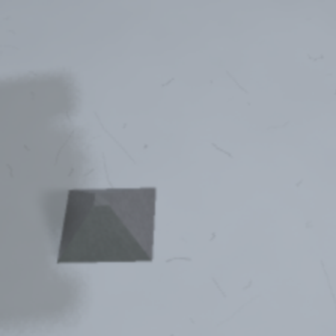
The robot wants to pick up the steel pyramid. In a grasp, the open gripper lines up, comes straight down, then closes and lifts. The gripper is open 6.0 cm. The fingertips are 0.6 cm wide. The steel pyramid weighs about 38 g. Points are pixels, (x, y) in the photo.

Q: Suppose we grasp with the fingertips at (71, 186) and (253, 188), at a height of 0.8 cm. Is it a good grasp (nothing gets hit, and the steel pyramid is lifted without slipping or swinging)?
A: No
